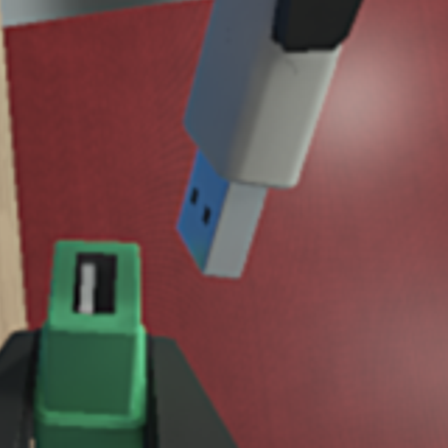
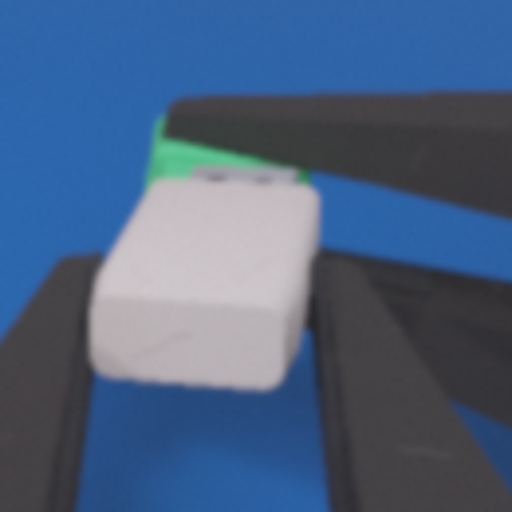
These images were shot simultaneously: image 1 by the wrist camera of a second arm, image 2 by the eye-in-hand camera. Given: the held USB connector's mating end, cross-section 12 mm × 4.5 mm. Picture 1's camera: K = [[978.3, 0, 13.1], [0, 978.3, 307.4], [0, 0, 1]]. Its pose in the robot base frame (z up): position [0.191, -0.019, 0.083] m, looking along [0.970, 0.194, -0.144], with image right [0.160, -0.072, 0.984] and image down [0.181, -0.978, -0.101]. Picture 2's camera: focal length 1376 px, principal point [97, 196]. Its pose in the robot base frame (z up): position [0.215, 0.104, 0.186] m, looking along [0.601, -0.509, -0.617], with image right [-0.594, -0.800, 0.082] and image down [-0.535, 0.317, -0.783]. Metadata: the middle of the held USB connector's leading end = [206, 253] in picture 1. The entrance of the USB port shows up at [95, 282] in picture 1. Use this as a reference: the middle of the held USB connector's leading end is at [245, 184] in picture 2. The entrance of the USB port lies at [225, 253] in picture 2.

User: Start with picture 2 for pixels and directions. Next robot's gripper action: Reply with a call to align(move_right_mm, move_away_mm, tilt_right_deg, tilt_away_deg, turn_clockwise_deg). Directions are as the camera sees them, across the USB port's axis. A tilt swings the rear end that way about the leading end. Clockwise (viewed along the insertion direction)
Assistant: align(-2.5, 12.3, 7, 11, 10)
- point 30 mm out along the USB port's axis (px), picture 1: [106, 40]
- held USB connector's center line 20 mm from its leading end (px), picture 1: [255, 84]
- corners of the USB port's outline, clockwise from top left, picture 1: [75, 251], [117, 253], [116, 315], [71, 313]
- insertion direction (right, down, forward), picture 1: [0.01, 0.79, 0.61]
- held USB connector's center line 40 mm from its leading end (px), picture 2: [196, 315]
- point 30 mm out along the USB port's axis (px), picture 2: [226, 400]
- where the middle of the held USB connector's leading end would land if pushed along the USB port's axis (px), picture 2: [244, 165]
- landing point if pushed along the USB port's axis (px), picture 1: [202, 286]
